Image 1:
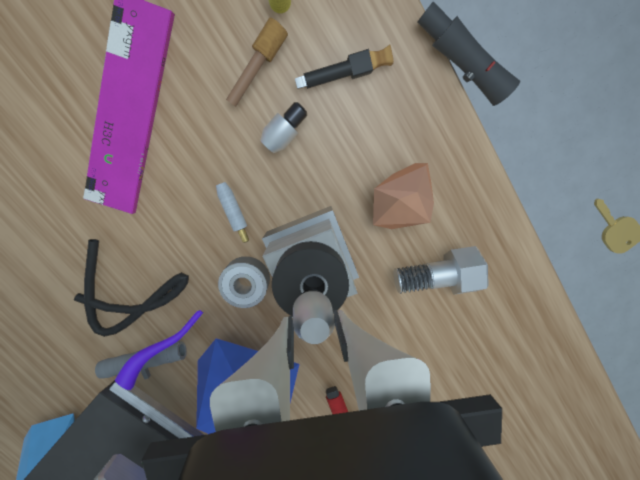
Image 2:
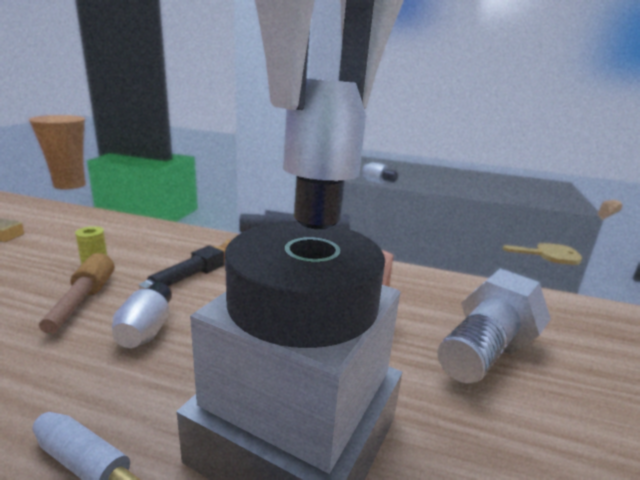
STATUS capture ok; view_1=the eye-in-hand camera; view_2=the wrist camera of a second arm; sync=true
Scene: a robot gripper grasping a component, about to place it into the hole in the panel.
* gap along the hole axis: 8.7 mm
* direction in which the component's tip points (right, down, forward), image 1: [-0.07, -0.23, 0.97]
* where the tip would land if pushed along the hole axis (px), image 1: x=311, y=291
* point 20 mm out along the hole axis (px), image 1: x=313, y=302
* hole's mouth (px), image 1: x=314, y=286
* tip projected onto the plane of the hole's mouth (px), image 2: x=314, y=253
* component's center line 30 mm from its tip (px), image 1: x=314, y=325
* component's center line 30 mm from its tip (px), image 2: x=327, y=104

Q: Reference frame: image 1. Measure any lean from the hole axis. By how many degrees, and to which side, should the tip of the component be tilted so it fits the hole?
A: 3° to the right
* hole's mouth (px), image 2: x=312, y=248
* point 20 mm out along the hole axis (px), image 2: x=316, y=178
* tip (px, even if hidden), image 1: x=311, y=298
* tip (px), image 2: x=316, y=224

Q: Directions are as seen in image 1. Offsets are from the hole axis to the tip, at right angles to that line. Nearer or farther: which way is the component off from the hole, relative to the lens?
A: Farther

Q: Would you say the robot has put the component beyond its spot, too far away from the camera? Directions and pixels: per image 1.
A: Yes

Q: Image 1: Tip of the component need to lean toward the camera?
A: Yes

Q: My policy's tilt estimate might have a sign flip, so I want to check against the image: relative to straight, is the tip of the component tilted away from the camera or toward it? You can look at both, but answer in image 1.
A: The tip is tilted away from the camera.
